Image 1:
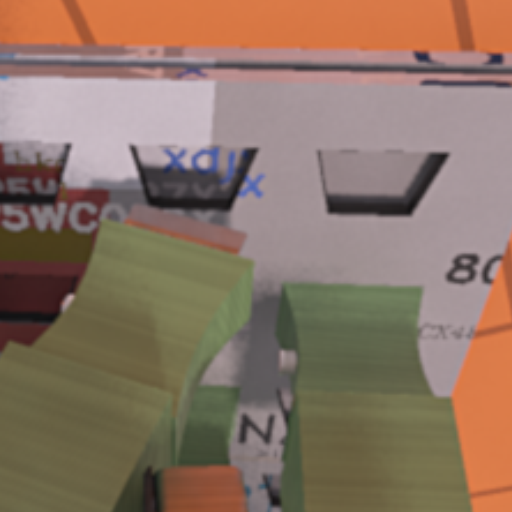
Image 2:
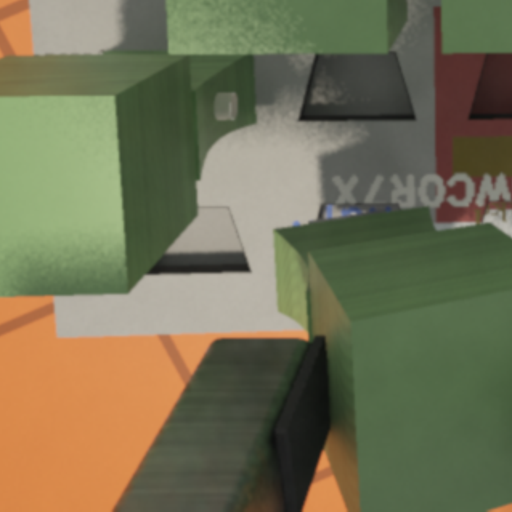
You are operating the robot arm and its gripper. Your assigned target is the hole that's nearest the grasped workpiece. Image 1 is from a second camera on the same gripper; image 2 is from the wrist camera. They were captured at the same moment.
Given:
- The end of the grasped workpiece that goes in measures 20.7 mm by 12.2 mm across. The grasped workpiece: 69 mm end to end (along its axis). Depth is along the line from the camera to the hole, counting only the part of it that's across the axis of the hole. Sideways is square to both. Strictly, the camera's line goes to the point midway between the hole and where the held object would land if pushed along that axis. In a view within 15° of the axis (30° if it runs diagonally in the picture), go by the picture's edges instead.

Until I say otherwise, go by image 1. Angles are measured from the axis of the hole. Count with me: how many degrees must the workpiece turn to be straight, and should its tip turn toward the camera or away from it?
5 degrees, away from the camera.

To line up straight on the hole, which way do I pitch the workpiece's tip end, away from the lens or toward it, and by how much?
Away from the lens, 5°

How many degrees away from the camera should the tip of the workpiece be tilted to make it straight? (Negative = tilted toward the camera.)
5°

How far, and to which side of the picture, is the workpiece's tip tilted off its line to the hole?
21° to the right

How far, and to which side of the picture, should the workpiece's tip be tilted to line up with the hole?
21° to the left

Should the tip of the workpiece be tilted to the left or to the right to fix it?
The tip should be tilted to the left.

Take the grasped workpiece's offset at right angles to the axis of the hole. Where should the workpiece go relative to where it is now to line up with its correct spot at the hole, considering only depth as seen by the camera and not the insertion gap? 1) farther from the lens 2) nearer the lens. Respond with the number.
2

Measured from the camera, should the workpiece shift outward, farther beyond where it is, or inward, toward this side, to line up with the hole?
Inward

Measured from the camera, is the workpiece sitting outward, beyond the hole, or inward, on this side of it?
Outward
